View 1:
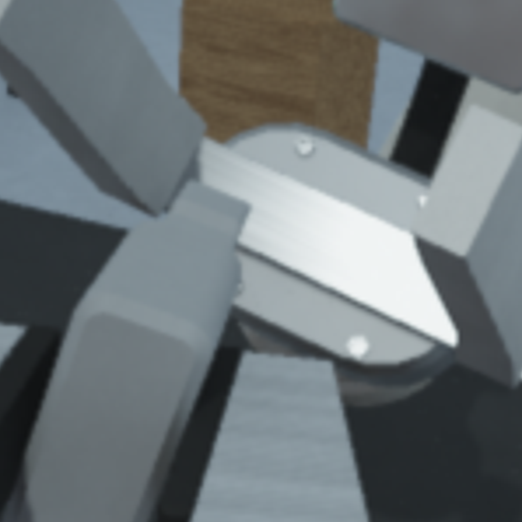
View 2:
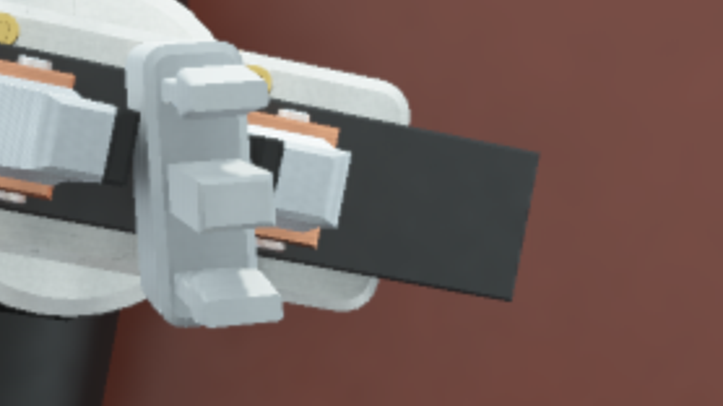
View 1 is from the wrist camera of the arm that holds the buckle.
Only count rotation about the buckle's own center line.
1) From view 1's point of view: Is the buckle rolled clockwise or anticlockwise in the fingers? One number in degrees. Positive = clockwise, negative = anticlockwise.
16
